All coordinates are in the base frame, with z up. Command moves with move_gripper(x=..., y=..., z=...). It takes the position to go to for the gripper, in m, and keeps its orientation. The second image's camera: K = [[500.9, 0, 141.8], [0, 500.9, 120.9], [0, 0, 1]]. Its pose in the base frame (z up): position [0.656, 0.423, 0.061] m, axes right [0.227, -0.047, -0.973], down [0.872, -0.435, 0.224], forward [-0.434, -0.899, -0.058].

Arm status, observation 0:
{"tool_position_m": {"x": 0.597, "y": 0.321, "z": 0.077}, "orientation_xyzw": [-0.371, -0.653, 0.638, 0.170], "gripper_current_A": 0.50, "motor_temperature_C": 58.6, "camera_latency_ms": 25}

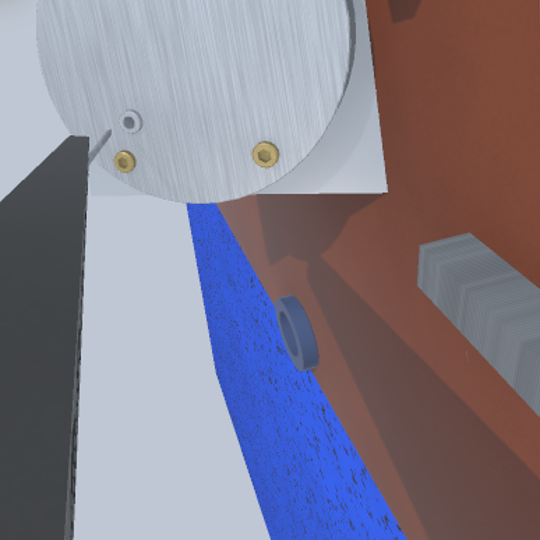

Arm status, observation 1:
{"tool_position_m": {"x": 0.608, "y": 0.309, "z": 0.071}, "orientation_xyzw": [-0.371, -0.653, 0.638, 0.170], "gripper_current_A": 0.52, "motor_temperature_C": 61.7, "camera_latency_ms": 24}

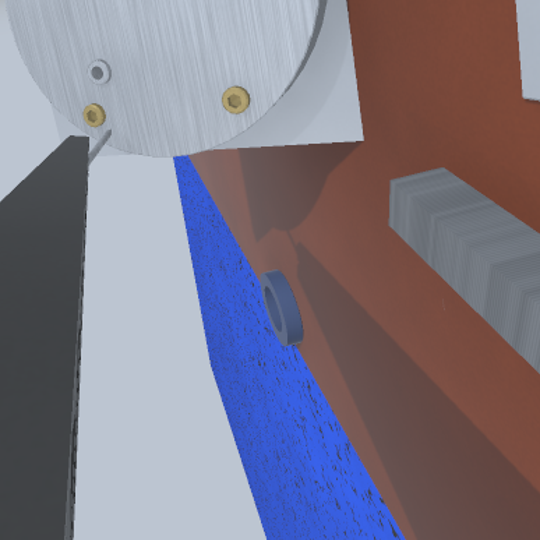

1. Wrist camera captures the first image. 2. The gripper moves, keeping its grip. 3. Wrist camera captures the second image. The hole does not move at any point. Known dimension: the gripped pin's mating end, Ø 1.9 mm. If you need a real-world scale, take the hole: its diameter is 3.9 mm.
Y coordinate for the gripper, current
0.309 m
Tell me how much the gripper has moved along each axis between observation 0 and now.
{"x": 0.011, "y": -0.012, "z": -0.006}
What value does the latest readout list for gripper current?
0.52 A
